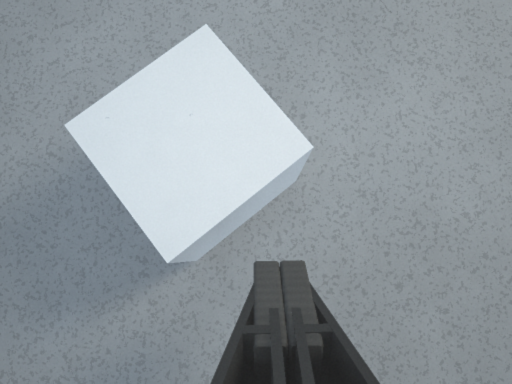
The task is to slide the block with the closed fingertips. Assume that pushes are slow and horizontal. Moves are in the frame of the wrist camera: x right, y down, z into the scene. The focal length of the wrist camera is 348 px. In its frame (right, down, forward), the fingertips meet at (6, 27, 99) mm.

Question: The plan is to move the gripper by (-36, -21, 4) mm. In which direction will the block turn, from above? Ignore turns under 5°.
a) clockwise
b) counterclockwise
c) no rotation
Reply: a

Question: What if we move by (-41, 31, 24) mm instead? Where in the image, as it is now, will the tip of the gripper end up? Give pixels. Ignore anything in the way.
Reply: (157, 356)

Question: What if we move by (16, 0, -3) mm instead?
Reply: (335, 290)
